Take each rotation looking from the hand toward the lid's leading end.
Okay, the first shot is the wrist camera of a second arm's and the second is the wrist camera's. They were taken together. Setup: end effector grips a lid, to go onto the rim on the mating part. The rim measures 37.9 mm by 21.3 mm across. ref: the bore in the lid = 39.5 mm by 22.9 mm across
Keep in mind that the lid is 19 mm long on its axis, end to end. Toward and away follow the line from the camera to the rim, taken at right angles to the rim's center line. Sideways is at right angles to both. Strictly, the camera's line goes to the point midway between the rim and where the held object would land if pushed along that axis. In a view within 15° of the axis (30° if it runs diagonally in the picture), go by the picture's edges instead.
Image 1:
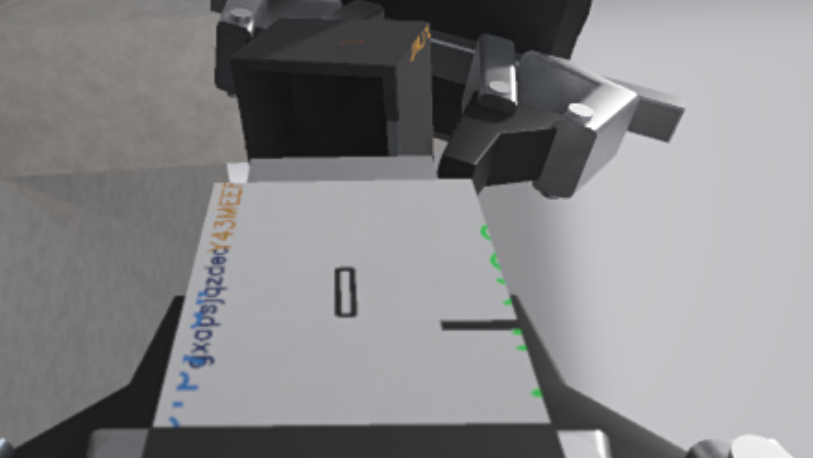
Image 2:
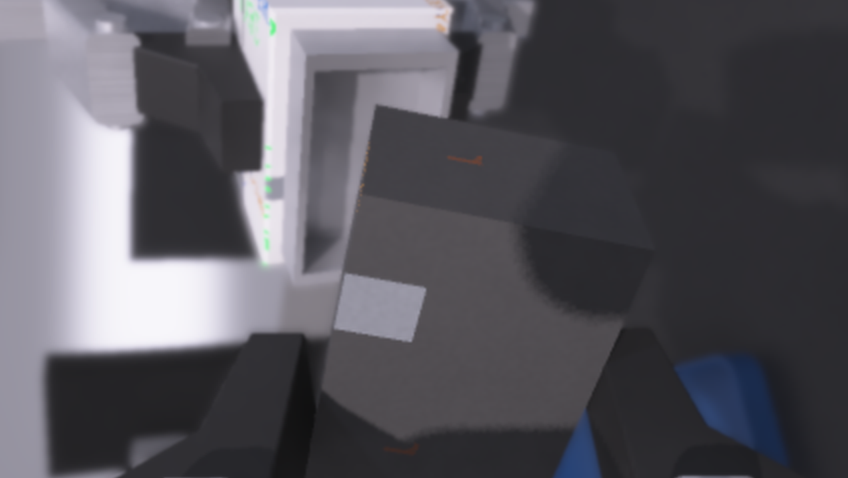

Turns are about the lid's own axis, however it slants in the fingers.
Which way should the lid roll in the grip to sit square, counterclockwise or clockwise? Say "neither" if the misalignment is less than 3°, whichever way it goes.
Counterclockwise
